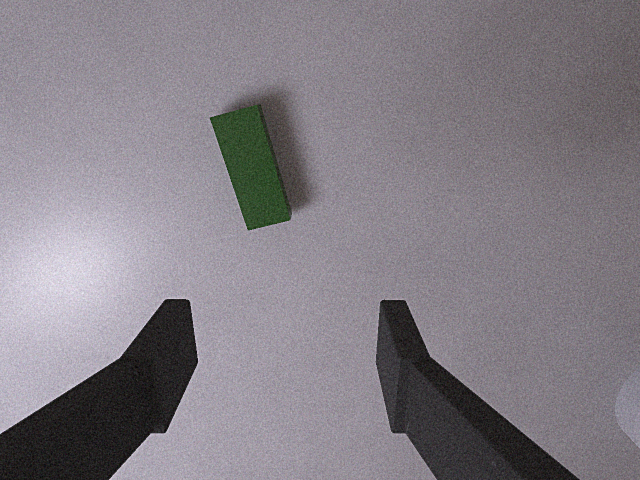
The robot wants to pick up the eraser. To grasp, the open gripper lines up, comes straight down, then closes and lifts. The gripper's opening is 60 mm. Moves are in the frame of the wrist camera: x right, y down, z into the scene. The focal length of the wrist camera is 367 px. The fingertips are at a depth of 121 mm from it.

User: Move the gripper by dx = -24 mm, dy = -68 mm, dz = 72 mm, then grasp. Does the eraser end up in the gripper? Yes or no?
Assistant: Yes

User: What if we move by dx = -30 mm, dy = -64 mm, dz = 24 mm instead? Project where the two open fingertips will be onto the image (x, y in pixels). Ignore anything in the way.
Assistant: (140, 155) and (292, 156)

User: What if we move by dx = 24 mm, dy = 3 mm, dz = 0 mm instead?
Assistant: (267, 342) and (450, 343)

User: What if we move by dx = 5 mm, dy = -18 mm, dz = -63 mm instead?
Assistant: (86, 316) and (470, 317)

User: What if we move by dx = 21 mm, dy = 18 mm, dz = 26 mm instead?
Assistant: (268, 360) and (418, 360)

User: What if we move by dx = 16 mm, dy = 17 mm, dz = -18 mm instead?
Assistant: (231, 411) and (446, 411)

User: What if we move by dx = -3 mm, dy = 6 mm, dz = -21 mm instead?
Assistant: (157, 374) and (378, 375)

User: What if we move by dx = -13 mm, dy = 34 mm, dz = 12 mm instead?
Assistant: (169, 417) and (336, 417)

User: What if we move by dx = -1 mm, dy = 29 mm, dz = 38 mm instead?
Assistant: (222, 377) and (361, 377)
